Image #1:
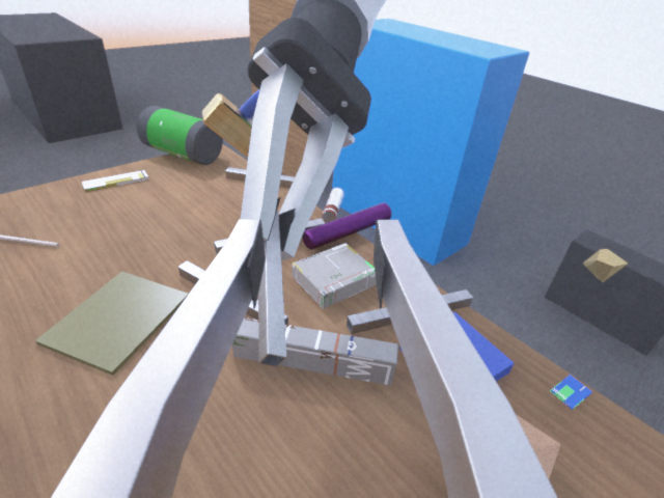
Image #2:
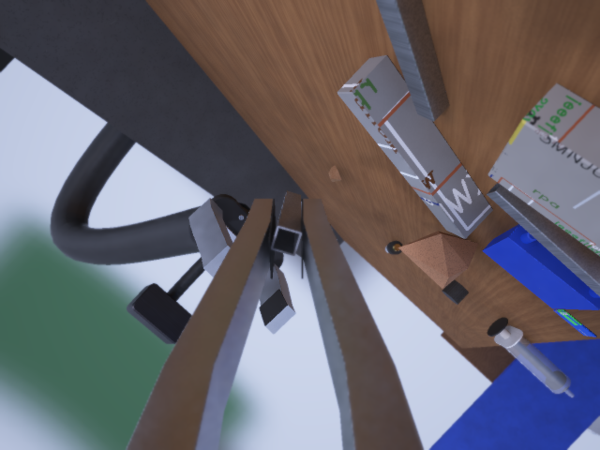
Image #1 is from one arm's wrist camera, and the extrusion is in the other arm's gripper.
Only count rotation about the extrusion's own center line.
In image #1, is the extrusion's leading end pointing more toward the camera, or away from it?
toward

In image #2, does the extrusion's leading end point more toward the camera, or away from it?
away

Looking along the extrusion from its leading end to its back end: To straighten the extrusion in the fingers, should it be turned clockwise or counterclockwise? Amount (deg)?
16.8° clockwise

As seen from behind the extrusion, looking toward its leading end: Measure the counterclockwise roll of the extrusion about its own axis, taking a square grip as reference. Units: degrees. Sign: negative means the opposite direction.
-16.8

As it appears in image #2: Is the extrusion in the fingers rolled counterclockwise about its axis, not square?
no
